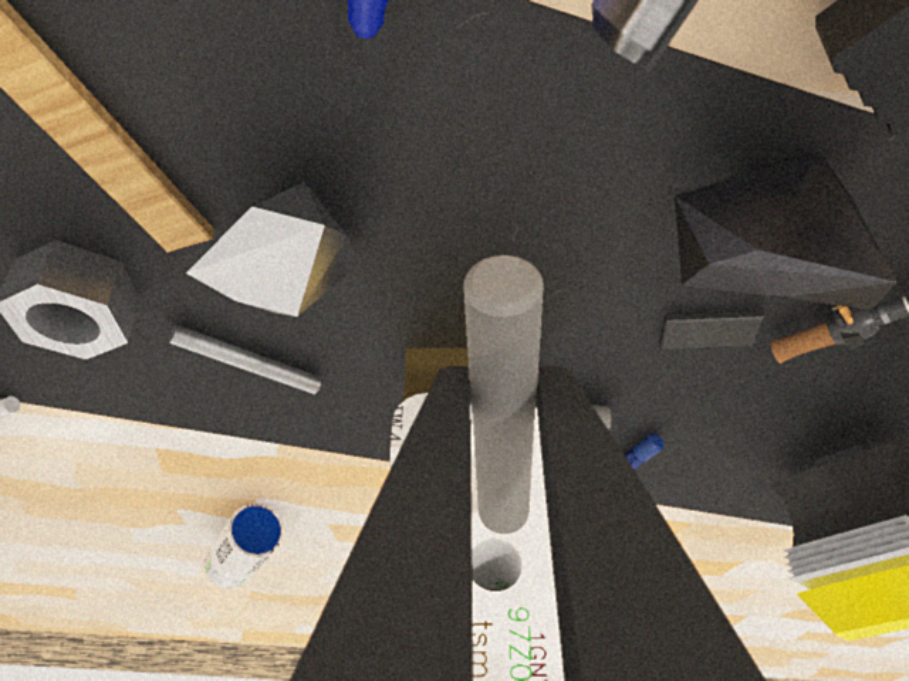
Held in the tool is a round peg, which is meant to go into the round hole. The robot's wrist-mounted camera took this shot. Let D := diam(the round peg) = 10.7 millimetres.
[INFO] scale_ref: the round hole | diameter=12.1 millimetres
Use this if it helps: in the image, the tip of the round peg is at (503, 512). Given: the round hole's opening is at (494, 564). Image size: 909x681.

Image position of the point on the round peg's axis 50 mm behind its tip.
(503, 385)

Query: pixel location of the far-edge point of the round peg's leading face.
(505, 494)

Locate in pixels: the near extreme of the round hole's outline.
(492, 591)

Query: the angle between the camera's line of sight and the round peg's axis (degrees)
23°

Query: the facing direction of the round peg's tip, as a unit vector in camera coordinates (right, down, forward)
[0.05, 0.58, 0.81]

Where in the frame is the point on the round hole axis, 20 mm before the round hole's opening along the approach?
(497, 529)

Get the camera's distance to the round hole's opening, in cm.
18.6 cm

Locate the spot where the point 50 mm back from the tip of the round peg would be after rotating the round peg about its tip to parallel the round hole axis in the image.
(515, 385)

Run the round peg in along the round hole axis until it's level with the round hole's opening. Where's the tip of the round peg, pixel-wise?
(501, 537)

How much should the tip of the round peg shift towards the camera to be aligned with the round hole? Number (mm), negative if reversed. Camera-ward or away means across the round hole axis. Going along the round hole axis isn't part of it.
6.4

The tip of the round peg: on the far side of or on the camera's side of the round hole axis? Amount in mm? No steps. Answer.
Far side, 6.4 mm

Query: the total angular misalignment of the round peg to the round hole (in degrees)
2°
